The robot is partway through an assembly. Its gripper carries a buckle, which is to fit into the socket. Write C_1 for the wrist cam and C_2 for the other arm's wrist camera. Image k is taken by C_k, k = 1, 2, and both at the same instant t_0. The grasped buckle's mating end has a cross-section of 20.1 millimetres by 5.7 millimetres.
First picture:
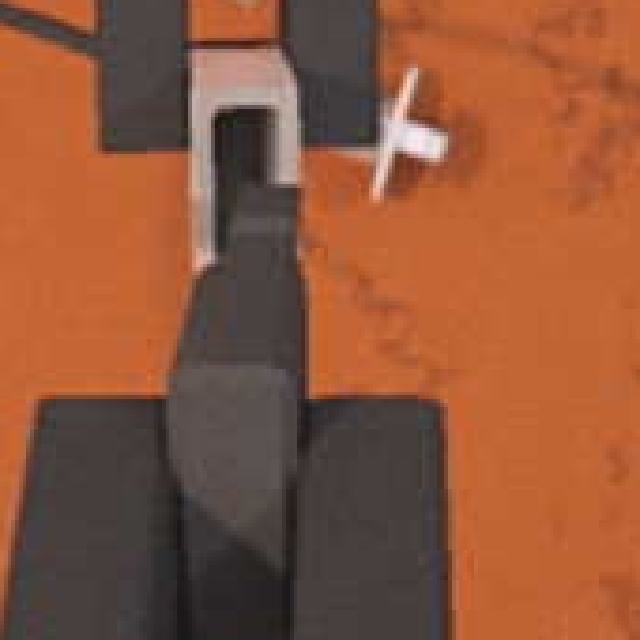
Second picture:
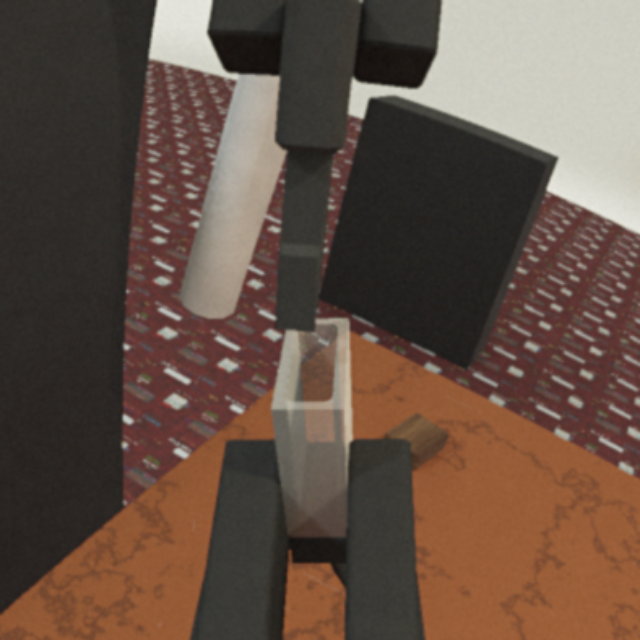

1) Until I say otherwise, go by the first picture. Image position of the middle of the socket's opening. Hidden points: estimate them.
[247, 212]
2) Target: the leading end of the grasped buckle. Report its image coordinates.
[273, 275]
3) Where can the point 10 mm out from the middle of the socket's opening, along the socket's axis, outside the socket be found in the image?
[252, 240]
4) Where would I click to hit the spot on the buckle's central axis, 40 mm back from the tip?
[241, 491]
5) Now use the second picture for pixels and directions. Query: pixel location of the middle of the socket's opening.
[313, 359]
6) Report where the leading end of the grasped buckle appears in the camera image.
[299, 304]
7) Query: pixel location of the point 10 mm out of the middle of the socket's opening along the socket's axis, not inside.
[309, 301]
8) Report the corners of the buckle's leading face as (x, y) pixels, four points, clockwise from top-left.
[286, 281], [321, 284], [314, 332], [274, 329]
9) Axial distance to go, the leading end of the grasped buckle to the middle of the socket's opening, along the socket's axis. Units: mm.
7.1 mm
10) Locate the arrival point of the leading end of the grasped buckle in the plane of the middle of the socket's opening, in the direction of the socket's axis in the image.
[302, 344]
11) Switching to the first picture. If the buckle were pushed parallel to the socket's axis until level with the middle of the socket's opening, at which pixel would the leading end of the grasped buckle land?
[268, 254]
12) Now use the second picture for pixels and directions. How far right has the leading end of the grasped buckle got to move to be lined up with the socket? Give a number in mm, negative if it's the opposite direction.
1.5
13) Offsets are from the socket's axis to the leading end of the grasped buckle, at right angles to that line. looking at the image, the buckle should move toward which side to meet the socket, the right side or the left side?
the right side
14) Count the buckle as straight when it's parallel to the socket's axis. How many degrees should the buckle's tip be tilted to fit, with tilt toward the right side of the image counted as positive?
8°
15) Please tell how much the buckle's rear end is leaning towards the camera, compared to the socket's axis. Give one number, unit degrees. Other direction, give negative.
-5
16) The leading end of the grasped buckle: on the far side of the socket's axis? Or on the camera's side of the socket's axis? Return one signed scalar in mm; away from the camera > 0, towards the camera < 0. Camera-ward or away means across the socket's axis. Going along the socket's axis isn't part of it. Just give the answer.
4.5
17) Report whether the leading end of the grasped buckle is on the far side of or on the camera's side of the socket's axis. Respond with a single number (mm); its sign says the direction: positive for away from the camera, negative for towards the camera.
4.5
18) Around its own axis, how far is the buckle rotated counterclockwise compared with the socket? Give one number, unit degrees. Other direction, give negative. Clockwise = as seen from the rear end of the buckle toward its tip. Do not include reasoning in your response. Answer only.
1
